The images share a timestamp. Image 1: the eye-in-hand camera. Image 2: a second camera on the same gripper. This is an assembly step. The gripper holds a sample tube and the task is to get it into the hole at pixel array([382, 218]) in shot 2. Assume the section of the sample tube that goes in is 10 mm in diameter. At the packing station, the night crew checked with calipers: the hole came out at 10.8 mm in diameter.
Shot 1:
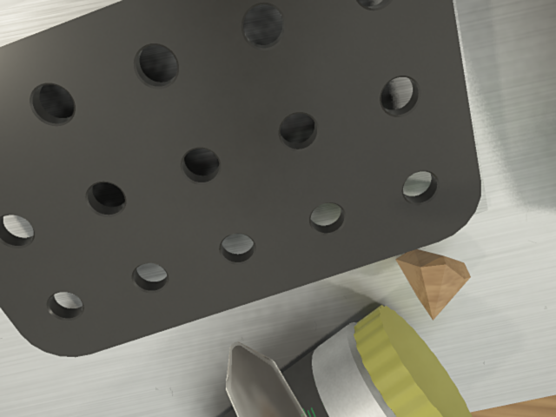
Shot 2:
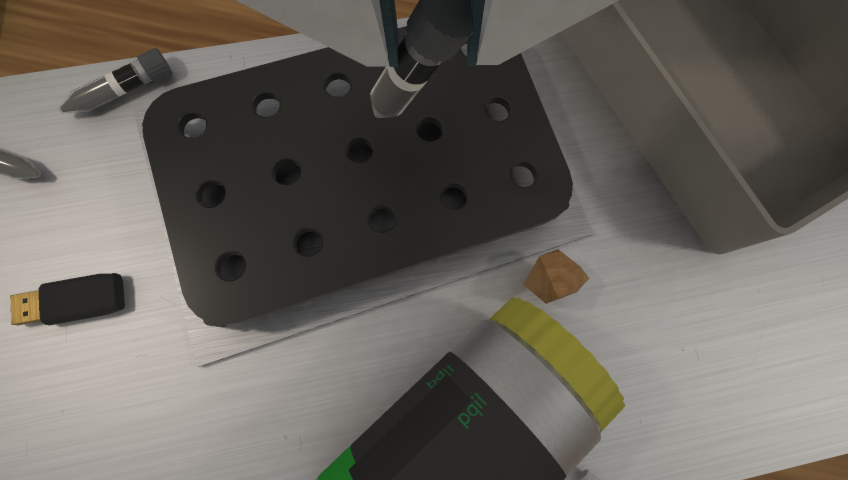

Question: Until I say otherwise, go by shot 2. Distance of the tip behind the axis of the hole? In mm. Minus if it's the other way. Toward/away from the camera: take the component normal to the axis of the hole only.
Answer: 14.6

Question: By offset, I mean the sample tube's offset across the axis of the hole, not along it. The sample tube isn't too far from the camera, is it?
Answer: Yes, it is.

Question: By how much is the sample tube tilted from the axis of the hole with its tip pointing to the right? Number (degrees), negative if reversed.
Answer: -19

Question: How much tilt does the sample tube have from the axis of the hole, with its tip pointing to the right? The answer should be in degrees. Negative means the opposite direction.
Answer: -19

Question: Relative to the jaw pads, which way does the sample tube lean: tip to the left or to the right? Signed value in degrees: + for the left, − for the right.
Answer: 23
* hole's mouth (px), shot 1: [237, 249]
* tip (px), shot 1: [235, 347]
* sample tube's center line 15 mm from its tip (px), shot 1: [264, 403]
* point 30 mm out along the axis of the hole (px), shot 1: [238, 308]
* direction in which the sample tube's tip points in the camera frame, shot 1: [-0.40, -0.41, 0.82]
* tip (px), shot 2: [378, 113]
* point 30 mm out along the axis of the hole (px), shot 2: [380, 195]
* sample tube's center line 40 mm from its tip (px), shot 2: [433, 34]
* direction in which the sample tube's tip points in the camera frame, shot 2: [-0.38, 0.20, 0.90]
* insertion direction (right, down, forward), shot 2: [-0.06, 0.21, 0.98]
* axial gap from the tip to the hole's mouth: 61.0 mm
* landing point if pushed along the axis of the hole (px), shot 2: [382, 182]
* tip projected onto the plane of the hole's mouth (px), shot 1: [235, 208]

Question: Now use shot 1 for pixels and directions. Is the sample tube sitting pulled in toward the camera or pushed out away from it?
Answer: Pulled in toward the camera, 14.7 mm.

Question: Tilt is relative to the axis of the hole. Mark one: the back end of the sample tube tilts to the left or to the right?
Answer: right
